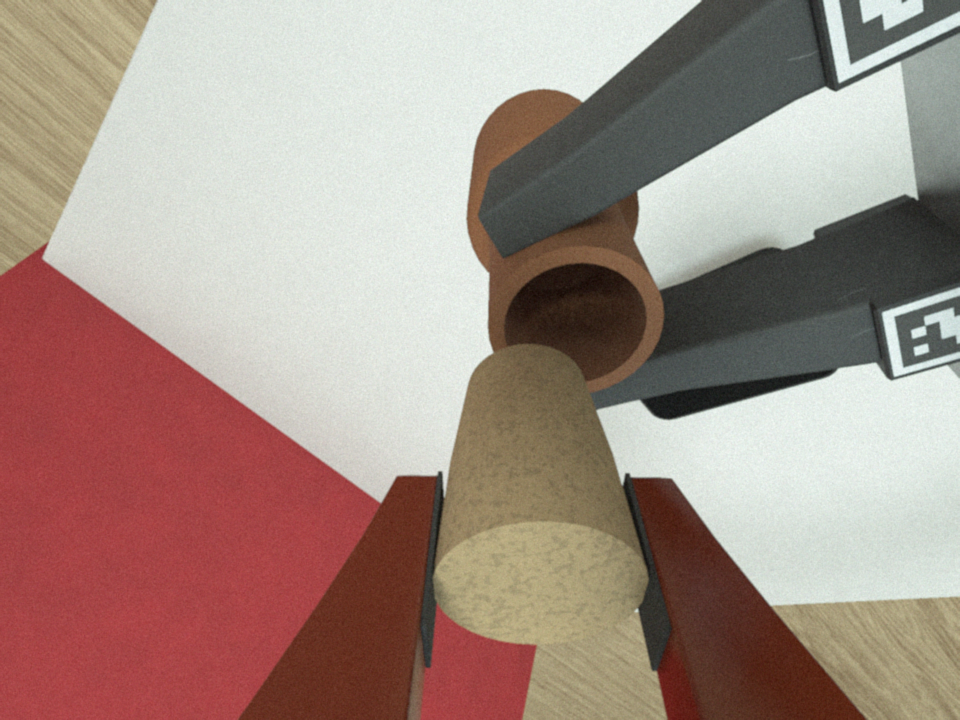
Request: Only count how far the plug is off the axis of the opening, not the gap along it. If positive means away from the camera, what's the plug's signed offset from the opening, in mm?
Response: +6.6 mm
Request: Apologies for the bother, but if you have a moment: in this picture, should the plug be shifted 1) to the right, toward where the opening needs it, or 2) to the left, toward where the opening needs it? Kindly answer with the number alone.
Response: 1
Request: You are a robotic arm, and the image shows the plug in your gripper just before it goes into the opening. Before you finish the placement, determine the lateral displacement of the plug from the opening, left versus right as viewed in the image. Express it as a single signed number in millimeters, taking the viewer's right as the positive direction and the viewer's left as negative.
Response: -9.9 mm
